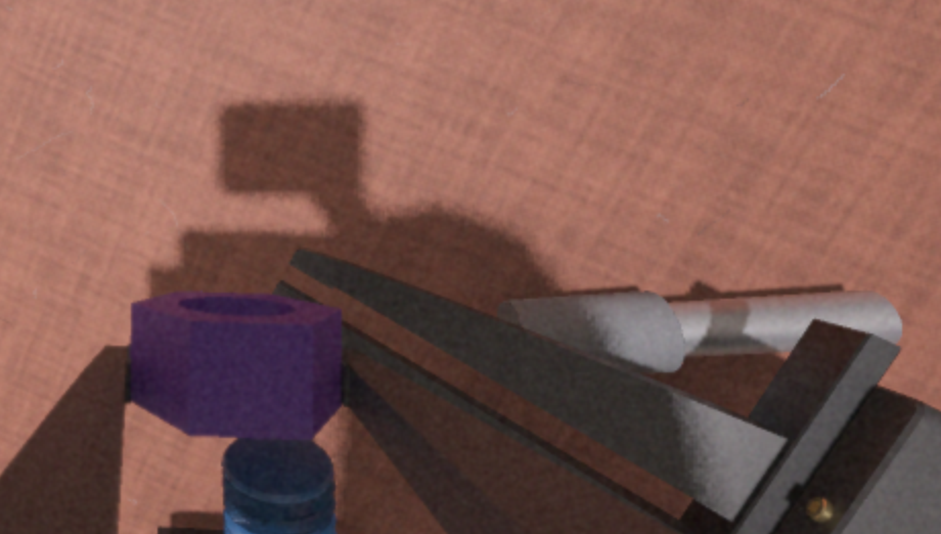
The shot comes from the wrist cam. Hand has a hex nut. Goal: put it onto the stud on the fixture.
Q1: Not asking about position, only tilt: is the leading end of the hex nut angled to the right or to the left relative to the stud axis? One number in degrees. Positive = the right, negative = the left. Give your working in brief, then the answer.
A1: Leading end at (234, 404)
20 mm back along its center line: (236, 307)
If it were straight, that would be at (231, 314)
The difference has a component of 4.8 px to the right
At about 4.87 px/mm, that's 4.8 / 4.87 = 1.0 mm
Its tail end leans asin(1.0 / 20) = 3° that way, so its leading end points to the left
Answer: -3
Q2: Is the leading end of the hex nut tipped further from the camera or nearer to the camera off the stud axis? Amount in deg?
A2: Nearer, 14°
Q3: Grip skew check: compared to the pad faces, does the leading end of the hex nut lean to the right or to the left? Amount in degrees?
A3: Left, 1°
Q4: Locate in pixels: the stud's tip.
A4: (276, 459)
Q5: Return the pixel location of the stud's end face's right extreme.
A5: (330, 462)
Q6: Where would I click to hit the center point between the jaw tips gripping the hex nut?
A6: (228, 363)
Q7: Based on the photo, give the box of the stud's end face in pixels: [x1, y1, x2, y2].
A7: [225, 429, 330, 495]
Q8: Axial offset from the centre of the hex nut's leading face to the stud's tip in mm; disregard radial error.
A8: 12.7 mm
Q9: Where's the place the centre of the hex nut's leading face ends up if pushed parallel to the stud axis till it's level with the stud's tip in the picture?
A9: (237, 460)
